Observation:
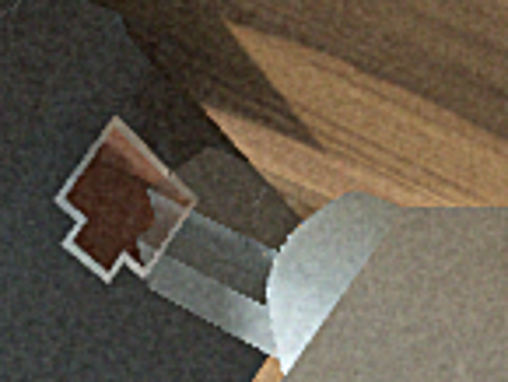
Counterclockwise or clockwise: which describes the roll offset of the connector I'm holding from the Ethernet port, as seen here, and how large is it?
Clockwise, 26°.
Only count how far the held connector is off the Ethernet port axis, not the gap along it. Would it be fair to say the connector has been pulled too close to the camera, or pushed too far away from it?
pushed
